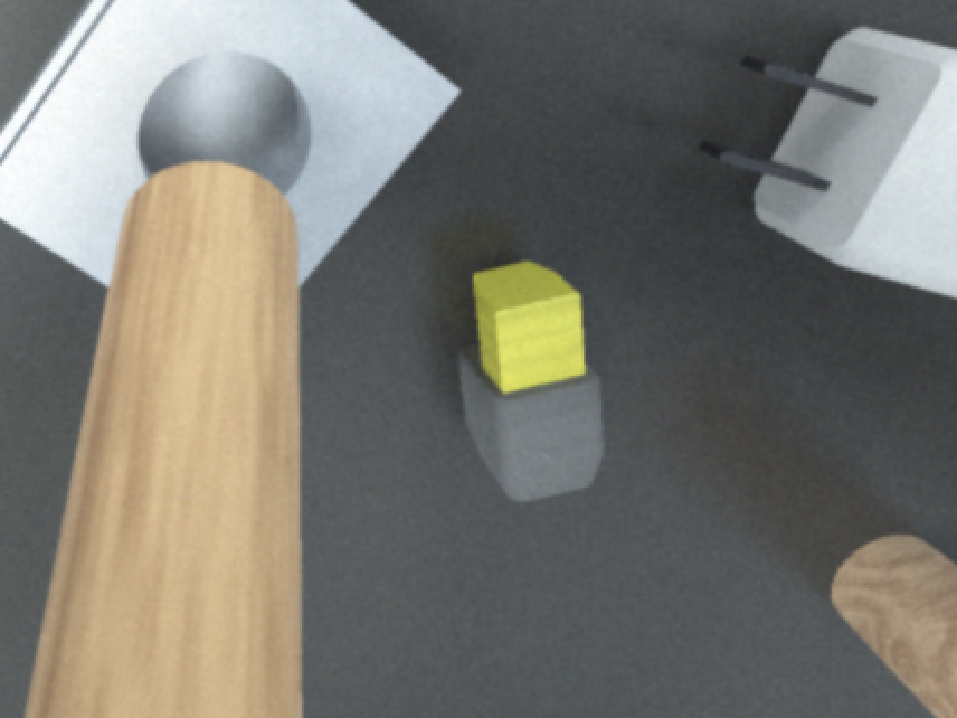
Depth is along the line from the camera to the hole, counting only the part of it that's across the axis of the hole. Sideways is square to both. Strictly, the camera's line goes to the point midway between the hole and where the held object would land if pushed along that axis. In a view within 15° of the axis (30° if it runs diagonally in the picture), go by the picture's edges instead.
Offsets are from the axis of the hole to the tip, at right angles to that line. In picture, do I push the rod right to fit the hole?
Yes
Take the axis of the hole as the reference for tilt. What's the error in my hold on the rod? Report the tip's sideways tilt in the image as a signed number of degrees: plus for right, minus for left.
16°
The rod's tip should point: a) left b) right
a
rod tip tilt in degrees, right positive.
16
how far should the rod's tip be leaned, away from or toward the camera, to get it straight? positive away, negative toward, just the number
+13°
